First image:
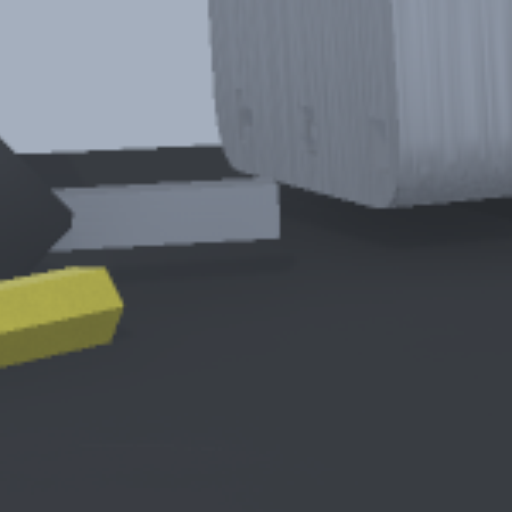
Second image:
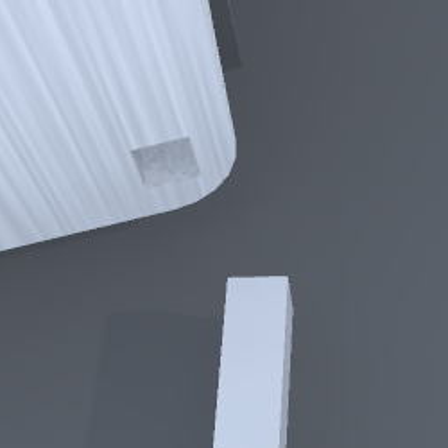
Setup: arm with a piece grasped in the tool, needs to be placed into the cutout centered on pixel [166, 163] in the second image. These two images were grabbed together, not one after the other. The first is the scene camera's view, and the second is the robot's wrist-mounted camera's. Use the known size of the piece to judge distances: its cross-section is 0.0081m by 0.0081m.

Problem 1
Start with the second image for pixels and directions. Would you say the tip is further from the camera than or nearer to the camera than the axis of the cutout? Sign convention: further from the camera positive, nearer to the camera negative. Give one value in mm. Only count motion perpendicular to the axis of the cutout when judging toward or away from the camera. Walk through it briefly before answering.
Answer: The second image: tip at [261, 292], cutout at [166, 163]
The first image: tip at [277, 207], cutout at [378, 145]
Let g be the gap along the axis, d the offset away from the second image's camera, and s the offset to the right in the second image
s ≈ 9.8 mm
In the second image it looks 18.4 mm out along the axis: 0.75 g + 0.67 d - 0.03 s = 18.4
In the first image it looks 7.8 mm across the axis (down is positive): 0.98 d + 0.19 s = 7.8
Solving: g = 19.5 mm, d = 6.1 mm
So: 6.1
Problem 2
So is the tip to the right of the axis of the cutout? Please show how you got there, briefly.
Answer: Tip at [261, 292], cutout at [166, 163]
Gap along the axis ≈ 19.7 mm
Pushed straight in, it lands at [239, 180]
Its miss has a component of 68.5 px to the right
Scale that way ≈ 6.95 px/mm
Offset = 68.5 / 6.95 = 9.9 mm
So: Yes
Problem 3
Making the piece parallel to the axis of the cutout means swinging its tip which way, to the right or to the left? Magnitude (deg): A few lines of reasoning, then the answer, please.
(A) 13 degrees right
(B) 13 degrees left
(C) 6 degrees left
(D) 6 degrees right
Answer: Tip at [261, 292]
20 mm back along its center line: [252, 424]
If it were straight, that would be at [286, 421]
The difference has a component of 34.0 px to the left
At about 7.79 px/mm, that's 34.0 / 7.79 = 4.4 mm
Its back end leans asin(4.4 / 20) = 13° that way, so its tip points to the right
So: B
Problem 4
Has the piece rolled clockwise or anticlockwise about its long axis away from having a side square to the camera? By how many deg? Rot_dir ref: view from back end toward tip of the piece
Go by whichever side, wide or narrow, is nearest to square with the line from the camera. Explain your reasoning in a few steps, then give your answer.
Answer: Across its tip, its midline runs from [232, 292] to [290, 291]
Square to the camera, that would run from [231, 290] to [290, 293]
So it's rolled about 9° anticlockwise
So: Anticlockwise, 9 degrees
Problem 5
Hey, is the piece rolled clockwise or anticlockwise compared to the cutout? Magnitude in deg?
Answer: Clockwise, 2 degrees
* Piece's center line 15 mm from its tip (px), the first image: [177, 213]
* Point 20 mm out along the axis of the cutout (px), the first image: [254, 157]
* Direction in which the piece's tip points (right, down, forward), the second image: [0.07, -0.91, 0.40]
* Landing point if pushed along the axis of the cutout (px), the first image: [400, 195]
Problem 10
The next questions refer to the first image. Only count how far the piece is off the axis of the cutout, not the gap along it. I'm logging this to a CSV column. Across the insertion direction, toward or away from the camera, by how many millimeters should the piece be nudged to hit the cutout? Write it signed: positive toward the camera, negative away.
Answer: -8.4
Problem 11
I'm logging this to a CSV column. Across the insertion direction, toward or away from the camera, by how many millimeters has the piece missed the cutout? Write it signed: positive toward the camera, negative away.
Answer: 8.4
